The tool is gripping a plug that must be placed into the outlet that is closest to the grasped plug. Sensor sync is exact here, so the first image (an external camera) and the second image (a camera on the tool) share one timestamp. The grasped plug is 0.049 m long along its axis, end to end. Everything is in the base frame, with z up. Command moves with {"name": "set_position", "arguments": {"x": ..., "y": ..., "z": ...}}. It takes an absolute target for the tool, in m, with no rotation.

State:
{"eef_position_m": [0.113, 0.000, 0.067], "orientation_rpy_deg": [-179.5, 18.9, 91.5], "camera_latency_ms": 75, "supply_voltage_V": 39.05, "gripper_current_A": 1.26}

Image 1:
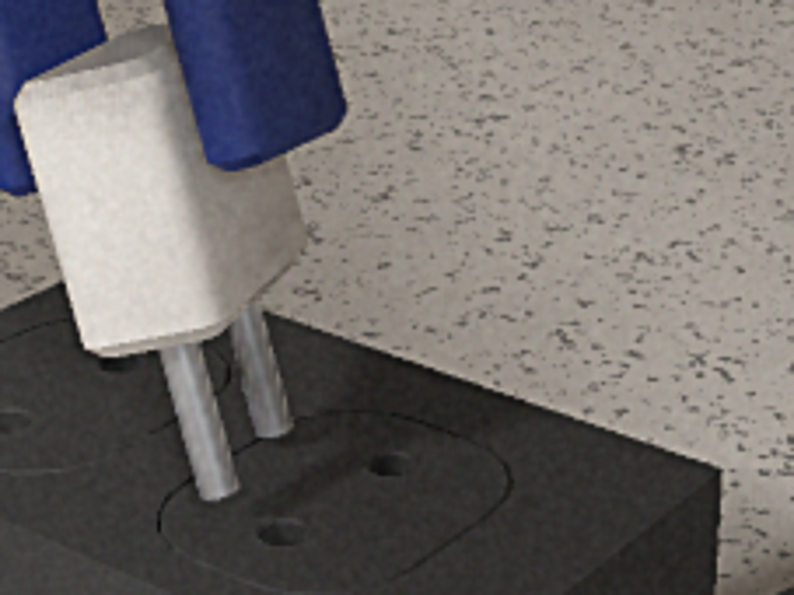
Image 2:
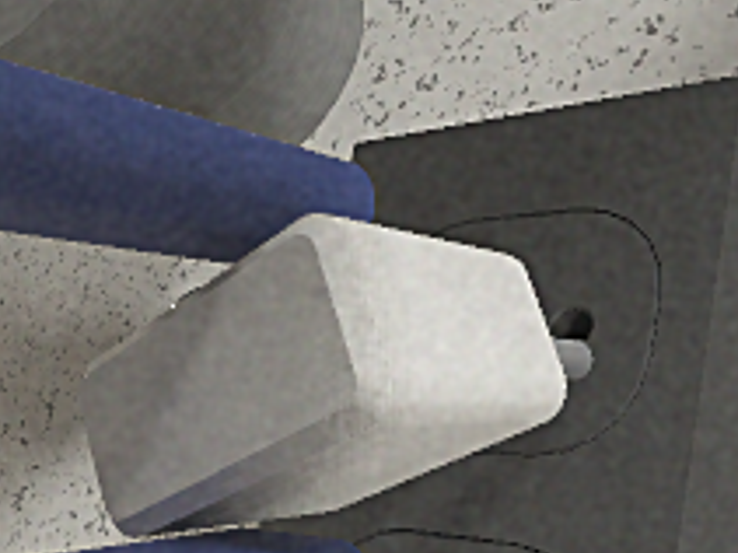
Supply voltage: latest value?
39.05 V
